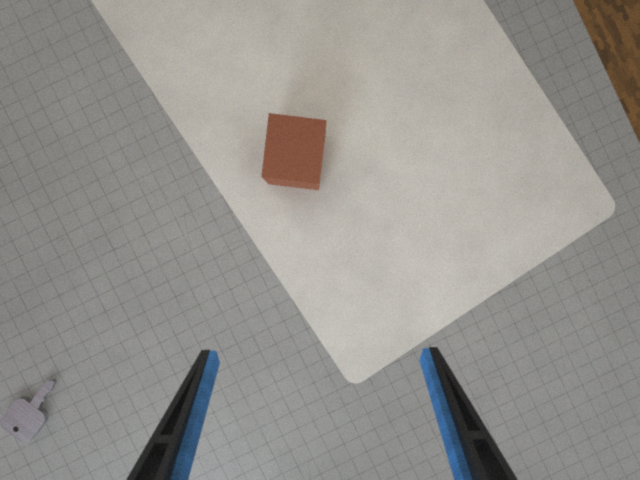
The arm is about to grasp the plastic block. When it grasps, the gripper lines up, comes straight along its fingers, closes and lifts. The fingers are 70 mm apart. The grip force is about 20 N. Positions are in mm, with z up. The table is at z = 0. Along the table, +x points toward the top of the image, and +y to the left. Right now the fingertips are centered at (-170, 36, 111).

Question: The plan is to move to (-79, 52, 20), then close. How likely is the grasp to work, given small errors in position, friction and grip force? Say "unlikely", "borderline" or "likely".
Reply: likely

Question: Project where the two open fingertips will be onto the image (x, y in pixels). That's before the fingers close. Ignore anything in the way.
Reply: (238, 154) and (350, 153)

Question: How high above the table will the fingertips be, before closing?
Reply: 20 mm

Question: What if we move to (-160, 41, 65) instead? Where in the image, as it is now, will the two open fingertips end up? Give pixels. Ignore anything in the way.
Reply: (237, 298) and (380, 296)

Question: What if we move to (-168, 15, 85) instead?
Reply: (287, 327) and (451, 325)

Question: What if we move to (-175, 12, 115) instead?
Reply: (287, 373) and (496, 370)

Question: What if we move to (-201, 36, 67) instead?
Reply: (247, 384) and (391, 382)
